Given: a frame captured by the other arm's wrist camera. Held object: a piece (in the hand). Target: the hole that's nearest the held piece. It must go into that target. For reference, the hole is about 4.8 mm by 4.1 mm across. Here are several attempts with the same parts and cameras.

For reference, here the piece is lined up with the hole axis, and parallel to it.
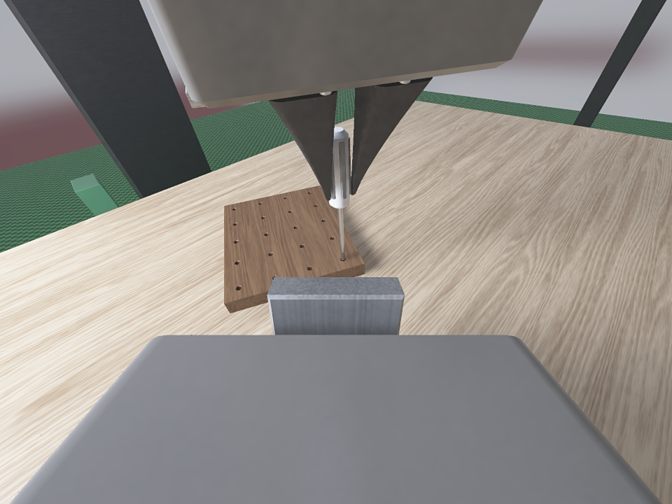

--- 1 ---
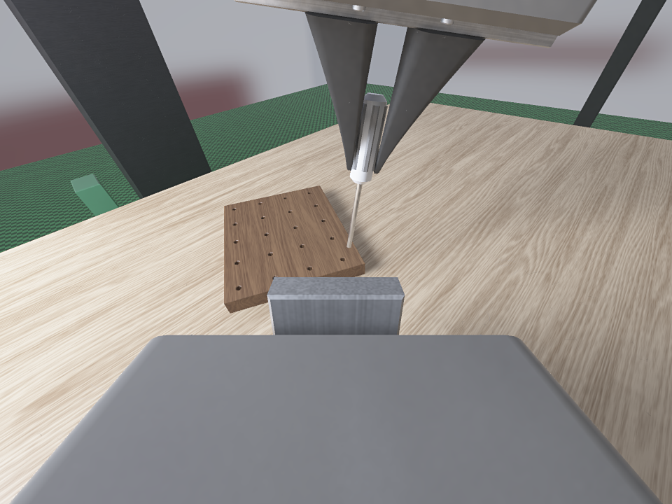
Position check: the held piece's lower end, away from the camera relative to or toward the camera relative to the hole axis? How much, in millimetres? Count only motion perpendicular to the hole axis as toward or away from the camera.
toward, 3 mm

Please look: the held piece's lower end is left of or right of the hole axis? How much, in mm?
right, 6 mm

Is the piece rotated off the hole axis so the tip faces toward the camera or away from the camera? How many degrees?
toward, 7 deg

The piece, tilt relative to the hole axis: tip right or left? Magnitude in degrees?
left, 10 deg
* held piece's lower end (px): (348,246)
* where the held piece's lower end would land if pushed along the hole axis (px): (349,261)

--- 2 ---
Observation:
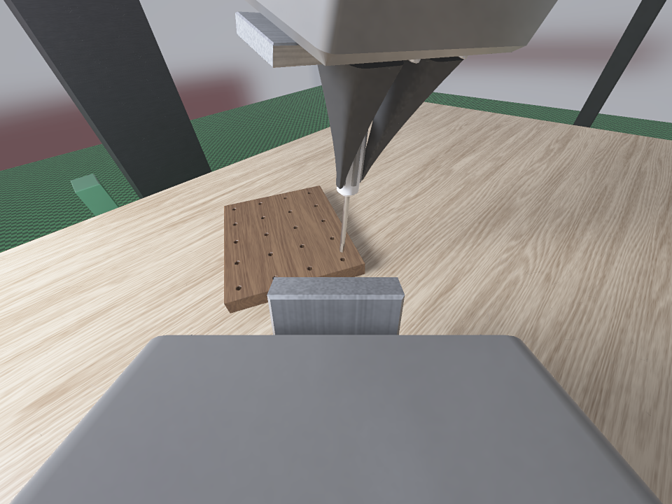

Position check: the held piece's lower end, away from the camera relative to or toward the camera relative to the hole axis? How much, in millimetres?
toward, 1 mm

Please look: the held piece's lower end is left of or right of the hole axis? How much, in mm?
left, 1 mm

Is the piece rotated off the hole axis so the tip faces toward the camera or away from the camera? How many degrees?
away, 1 deg

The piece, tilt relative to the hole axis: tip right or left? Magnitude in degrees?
left, 6 deg
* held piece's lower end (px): (341,251)
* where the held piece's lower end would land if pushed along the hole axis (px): (342,260)
